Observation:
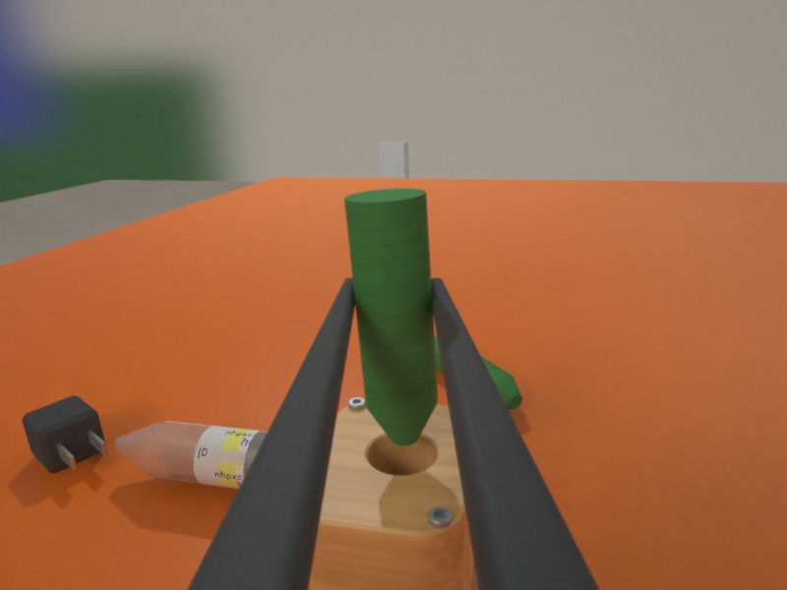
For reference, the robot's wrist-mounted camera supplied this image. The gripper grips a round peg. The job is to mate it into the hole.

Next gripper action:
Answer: Tilt the round peg's top 2° to the right, pivoting on its lower end. Shift the round peg 1 mm to the left and 3 mm away from the viewer. Then slide it straight in.
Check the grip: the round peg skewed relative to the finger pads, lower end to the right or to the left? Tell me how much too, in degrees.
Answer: right, 4°
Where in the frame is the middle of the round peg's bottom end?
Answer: (404, 438)
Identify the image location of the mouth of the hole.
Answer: (402, 451)
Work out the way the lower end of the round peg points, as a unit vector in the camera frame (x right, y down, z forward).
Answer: [0.08, 0.94, 0.32]
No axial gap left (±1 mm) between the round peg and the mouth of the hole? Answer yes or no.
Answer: no
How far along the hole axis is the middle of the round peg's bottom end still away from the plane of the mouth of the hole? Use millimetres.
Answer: 6 mm
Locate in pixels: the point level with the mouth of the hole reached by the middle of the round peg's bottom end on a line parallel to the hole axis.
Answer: (405, 457)
